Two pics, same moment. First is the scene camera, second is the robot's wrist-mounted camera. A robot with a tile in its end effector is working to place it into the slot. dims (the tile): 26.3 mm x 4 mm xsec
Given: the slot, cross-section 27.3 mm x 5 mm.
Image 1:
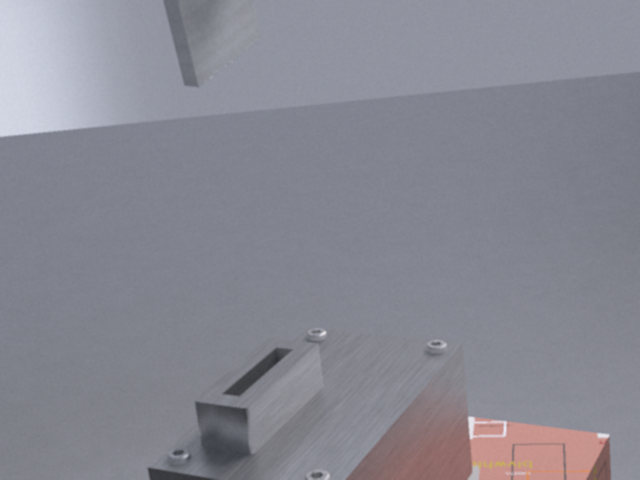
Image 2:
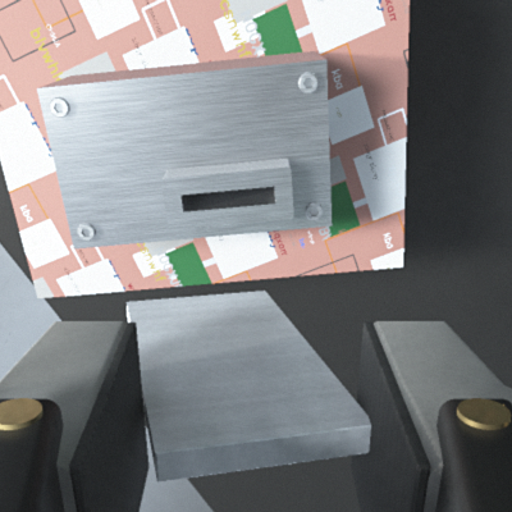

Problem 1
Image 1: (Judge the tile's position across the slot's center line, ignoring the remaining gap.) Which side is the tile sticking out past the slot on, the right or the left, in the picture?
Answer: right
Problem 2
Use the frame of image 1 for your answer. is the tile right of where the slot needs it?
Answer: yes
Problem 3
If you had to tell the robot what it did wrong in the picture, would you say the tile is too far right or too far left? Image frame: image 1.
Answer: I'd say it's too far right.
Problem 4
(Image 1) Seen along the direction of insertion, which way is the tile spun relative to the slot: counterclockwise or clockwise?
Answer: It's spun clockwise.
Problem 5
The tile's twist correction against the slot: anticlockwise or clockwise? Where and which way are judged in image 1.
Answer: The twist correction is anticlockwise.
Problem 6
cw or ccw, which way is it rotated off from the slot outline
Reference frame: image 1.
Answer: cw
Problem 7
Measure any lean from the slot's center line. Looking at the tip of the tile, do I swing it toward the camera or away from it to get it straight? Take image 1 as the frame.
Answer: Toward
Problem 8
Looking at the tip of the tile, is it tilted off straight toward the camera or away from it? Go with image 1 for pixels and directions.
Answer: Away
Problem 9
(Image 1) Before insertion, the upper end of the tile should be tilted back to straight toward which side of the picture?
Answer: Right
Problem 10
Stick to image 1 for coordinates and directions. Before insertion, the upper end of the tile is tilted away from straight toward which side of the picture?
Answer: Left
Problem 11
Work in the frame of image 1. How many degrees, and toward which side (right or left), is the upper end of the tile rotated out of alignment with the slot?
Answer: 5° to the left
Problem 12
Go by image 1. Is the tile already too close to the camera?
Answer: No
